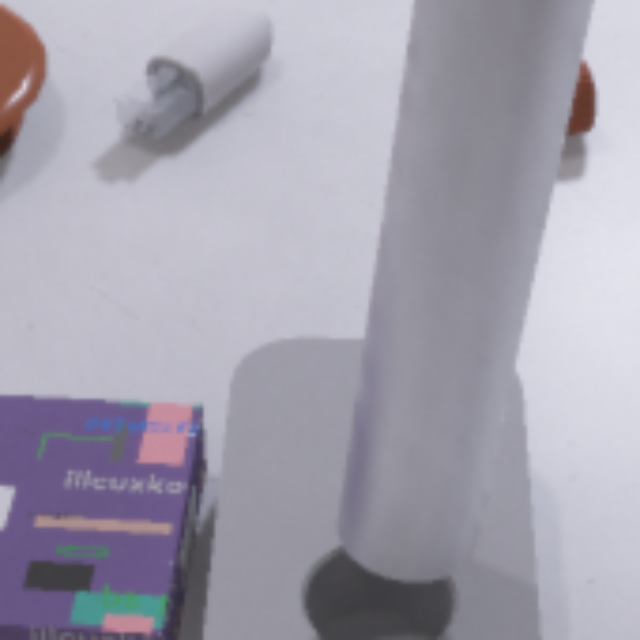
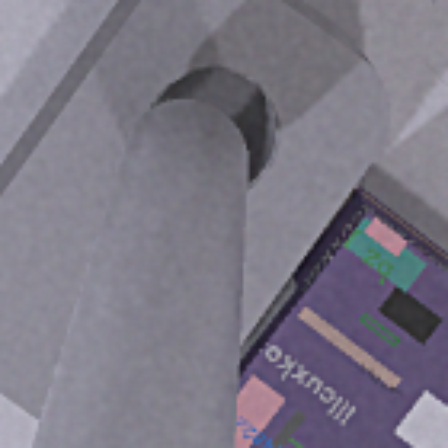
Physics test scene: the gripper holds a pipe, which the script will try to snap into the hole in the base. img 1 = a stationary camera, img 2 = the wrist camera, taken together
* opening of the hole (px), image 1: (379, 598)
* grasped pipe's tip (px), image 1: (406, 532)
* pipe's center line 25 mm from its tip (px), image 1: (429, 405)
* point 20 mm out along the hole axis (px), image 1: (382, 510)
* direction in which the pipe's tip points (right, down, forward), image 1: [-0.09, 0.78, 0.61]
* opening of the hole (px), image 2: (213, 133)
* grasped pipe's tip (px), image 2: (186, 160)
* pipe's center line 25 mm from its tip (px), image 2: (175, 220)
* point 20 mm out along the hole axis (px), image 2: (223, 173)
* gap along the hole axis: 11 mm
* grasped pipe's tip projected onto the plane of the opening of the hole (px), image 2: (182, 139)
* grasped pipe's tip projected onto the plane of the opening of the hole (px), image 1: (404, 578)
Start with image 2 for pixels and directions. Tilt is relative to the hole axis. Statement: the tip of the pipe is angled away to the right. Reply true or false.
true
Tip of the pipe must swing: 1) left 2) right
1
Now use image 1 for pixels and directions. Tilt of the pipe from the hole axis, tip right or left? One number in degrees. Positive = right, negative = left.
-5
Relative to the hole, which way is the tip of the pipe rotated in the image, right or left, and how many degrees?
Left, 5 degrees
